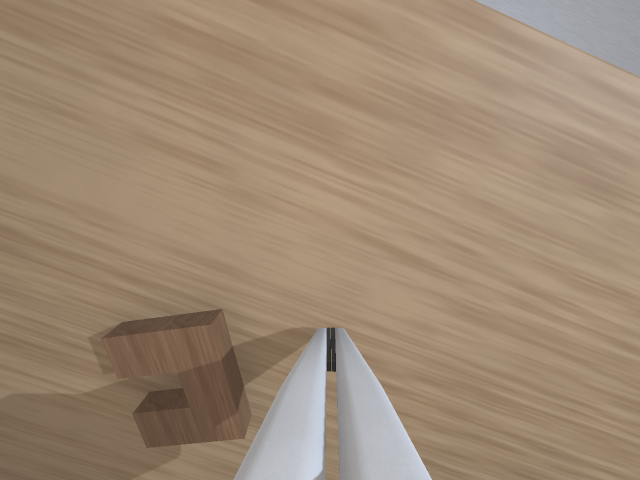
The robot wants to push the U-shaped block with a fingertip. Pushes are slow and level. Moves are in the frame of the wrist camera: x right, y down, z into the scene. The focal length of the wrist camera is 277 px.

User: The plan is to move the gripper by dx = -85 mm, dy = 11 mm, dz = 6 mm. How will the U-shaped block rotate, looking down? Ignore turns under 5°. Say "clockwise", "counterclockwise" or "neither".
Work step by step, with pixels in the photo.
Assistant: The push goes from (330, 332) to (177, 349).
In the photo, it goes mostly left.
The center of mass is at (188, 379). Projected to the push's height, it's at (185, 383).
The push's line passes above the center of mass.
Pushing left, above the center of mass, turns it counterclockwise.
Answer: counterclockwise

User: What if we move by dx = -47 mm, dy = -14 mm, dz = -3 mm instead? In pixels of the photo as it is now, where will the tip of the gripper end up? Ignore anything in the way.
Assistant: (240, 306)

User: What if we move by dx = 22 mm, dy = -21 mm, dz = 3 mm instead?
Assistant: (372, 291)

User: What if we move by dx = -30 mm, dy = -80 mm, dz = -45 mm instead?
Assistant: (253, 155)
